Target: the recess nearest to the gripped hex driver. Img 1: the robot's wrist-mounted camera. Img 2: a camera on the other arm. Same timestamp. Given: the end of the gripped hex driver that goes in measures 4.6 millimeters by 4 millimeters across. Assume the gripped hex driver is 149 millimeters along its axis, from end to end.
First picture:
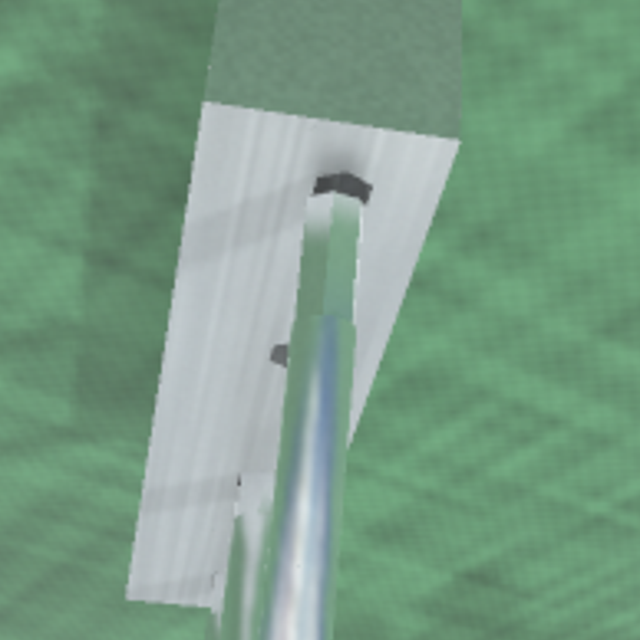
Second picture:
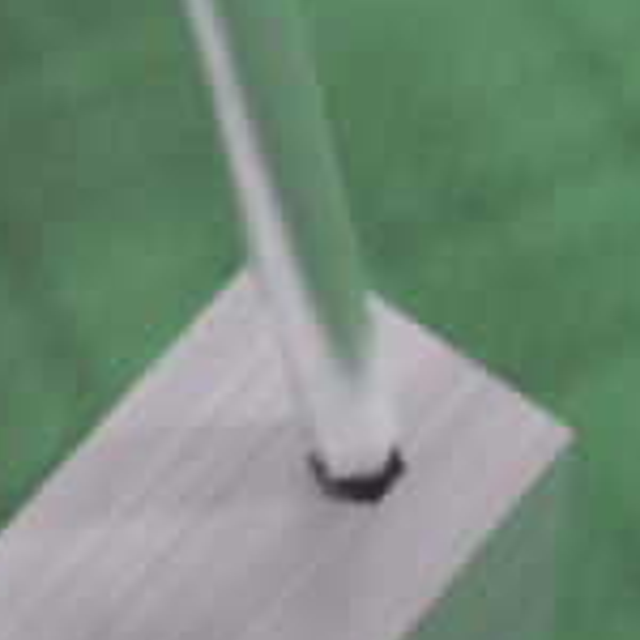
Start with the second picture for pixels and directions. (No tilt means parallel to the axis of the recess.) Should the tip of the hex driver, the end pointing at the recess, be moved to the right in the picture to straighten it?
No

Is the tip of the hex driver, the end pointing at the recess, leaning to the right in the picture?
Yes

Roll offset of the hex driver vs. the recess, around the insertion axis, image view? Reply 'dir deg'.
ccw 11

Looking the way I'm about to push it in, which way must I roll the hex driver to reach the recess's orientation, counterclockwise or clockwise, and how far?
Clockwise, 11°.

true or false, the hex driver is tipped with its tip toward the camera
false

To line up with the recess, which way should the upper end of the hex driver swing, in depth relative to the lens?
Away from the lens

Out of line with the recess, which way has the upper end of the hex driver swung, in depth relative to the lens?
Toward the lens
